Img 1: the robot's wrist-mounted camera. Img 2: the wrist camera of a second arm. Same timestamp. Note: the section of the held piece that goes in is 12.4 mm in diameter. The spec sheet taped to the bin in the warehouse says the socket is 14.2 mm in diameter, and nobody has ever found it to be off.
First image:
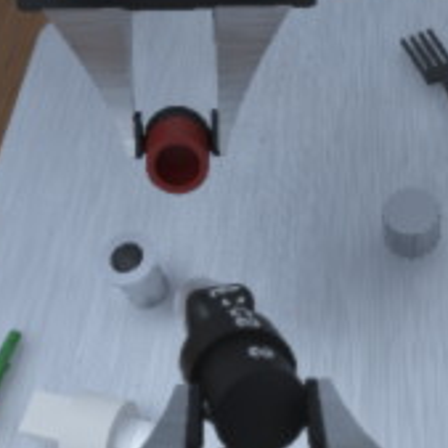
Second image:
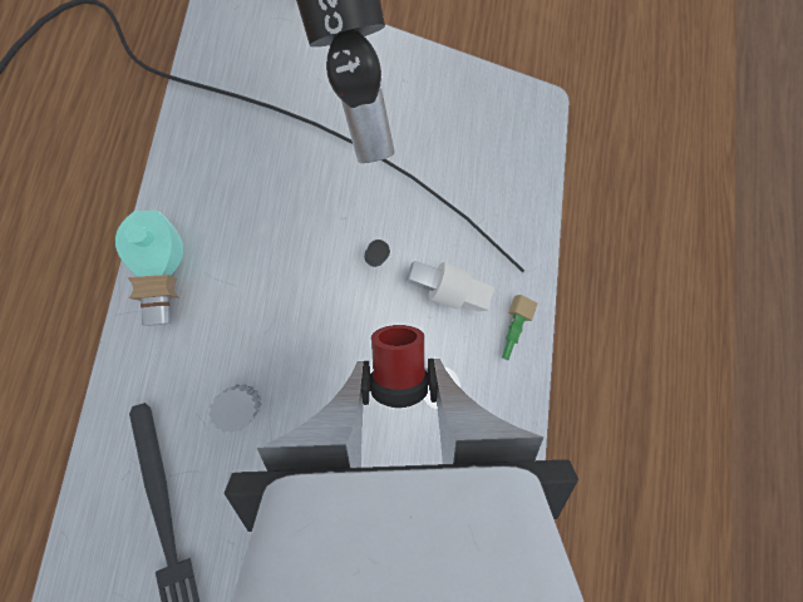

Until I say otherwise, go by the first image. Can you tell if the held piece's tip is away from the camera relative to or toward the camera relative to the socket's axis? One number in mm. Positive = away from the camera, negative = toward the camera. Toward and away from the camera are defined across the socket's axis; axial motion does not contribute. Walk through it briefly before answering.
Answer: The first image: leading end at [199, 299], socket at [177, 165]
The second image: leading end at [376, 157], socket at [397, 336]
Let g be the gap along the axis, d the offset away from the first image's camera, and s the offset to the right in the first image
s ≈ 5.4 mm
In the first image it looks 31.9 mm out along the axis: 0.4 g + 0.92 d - 0.03 s = 31.9
In the second image it looks 57.5 mm out along the axis: 0.89 g + 0.46 d + 0.02 s = 57.5
Solving: g = 59.9 mm, d = 8.8 mm
=> 8.8
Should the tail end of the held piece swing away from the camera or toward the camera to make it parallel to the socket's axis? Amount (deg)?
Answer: 12° away
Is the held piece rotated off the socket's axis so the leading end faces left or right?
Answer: left
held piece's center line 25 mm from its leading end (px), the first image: [223, 343]
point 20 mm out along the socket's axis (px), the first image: [177, 194]
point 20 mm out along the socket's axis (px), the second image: [396, 284]
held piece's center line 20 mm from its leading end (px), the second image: [359, 85]
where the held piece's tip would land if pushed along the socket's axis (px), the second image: [384, 326]
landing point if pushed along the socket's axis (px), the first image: [195, 191]
